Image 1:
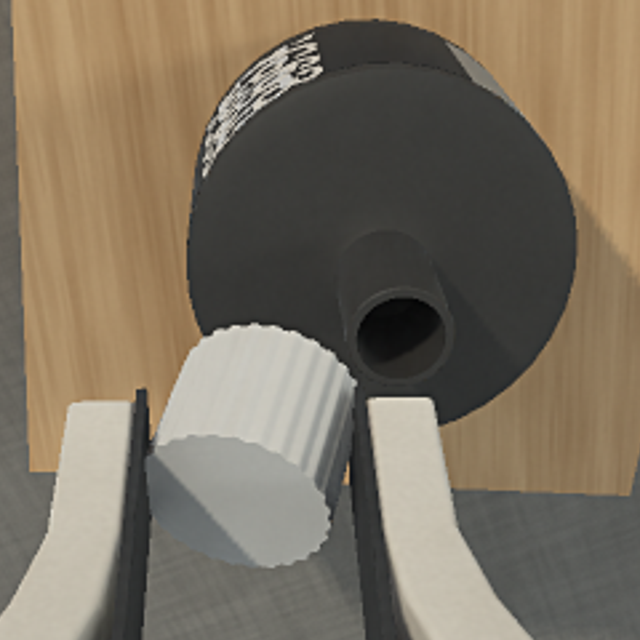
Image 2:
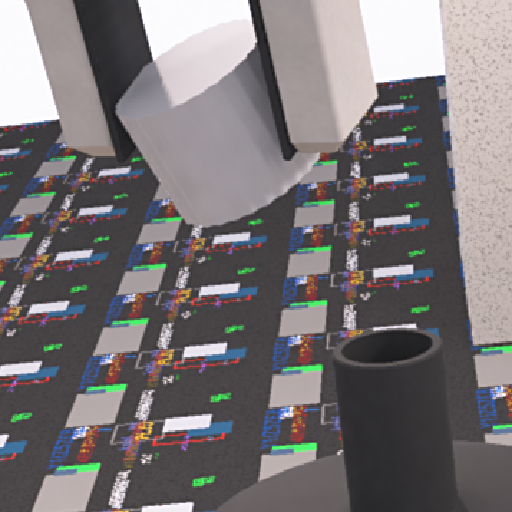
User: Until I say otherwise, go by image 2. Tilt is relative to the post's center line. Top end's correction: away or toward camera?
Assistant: away

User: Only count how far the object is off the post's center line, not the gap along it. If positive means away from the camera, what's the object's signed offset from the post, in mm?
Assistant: +8.5 mm

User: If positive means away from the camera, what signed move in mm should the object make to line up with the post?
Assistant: -8.5 mm

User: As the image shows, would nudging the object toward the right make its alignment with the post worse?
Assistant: No

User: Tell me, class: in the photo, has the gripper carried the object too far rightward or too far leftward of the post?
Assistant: It has carried it too far leftward.

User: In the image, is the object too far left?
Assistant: Yes

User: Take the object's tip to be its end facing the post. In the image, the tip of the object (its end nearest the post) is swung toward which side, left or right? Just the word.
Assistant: right

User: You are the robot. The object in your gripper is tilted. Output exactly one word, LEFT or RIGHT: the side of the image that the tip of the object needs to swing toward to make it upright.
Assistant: LEFT

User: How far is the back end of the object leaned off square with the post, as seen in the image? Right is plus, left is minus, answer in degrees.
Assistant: -22°
